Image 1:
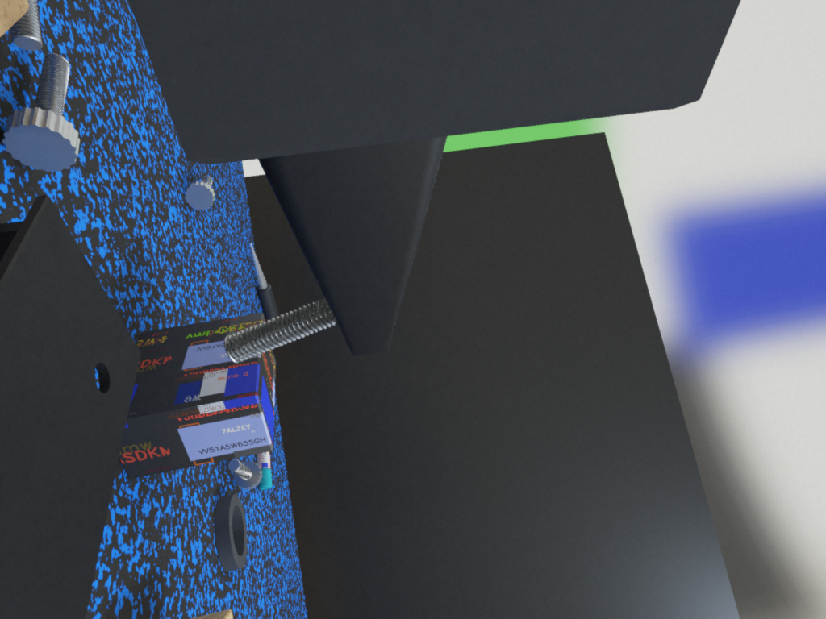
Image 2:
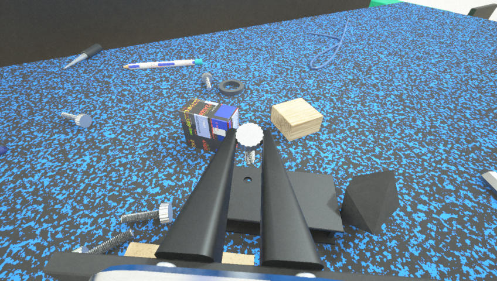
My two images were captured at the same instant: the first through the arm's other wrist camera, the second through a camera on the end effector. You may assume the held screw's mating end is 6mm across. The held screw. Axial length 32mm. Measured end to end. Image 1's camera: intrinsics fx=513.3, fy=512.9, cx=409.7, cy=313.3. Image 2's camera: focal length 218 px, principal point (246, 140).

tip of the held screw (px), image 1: (231, 349)
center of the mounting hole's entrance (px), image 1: (102, 377)
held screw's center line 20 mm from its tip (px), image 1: (322, 313)
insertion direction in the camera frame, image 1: [-0.98, 0.16, -0.14]
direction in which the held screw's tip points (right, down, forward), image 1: [-0.93, 0.36, 0.09]
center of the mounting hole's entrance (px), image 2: (247, 180)
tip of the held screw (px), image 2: (249, 160)
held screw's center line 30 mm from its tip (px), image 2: (249, 136)
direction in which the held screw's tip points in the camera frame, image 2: [0.02, 0.49, 0.87]
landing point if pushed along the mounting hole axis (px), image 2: (249, 184)
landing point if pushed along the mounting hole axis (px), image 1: (93, 373)
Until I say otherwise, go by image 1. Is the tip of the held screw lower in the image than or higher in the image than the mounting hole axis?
higher
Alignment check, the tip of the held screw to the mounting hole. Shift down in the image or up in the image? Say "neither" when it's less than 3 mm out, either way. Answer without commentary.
neither
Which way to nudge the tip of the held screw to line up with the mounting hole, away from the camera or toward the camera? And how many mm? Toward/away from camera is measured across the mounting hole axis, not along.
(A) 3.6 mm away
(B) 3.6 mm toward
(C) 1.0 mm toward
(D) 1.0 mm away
A
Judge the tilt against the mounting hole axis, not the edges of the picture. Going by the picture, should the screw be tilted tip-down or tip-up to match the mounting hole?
tip-up
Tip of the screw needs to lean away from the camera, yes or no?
No
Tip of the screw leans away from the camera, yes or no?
Yes
